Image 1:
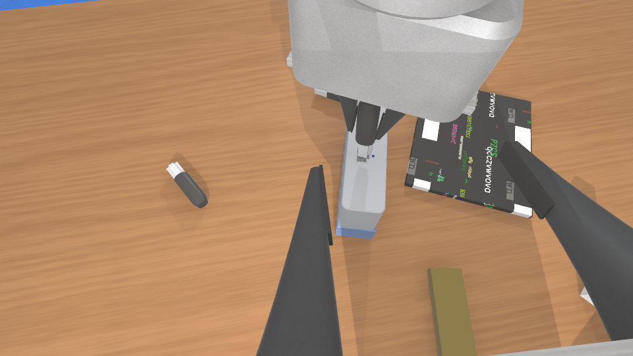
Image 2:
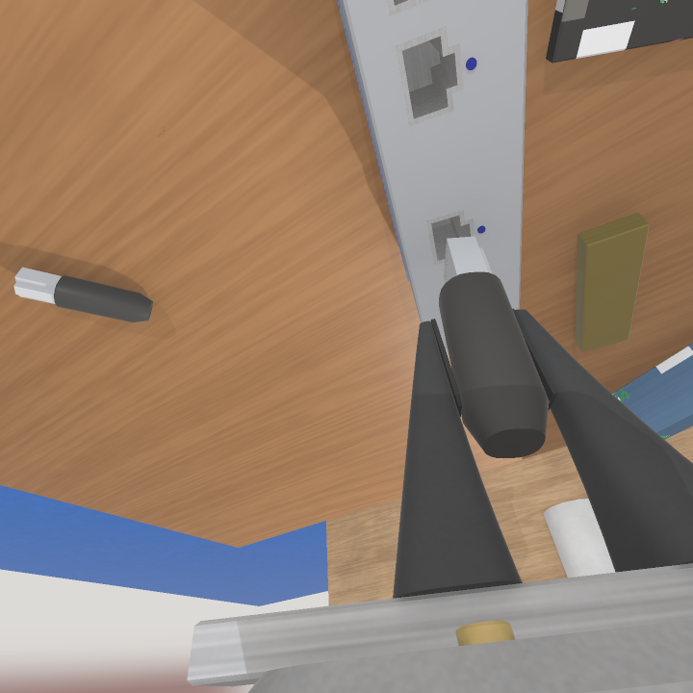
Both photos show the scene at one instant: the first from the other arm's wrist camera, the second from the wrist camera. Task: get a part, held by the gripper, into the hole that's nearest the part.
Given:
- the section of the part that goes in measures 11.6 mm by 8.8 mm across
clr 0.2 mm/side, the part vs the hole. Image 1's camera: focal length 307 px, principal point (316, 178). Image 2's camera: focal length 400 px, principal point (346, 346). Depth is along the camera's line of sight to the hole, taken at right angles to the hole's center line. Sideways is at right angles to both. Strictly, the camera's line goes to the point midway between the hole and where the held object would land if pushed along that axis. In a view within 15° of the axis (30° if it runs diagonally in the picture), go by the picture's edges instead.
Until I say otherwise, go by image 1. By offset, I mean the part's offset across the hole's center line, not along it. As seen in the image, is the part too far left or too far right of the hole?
Too far right
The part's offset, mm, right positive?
0.9 mm
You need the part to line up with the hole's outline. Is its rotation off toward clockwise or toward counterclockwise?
It's off toward clockwise.
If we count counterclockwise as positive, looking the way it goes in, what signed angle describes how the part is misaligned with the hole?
-12°
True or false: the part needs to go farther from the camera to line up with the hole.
True
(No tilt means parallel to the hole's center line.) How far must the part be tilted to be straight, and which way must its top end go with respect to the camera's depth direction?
3 degrees, top end toward the camera
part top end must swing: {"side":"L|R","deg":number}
{"side":"R","deg":5}
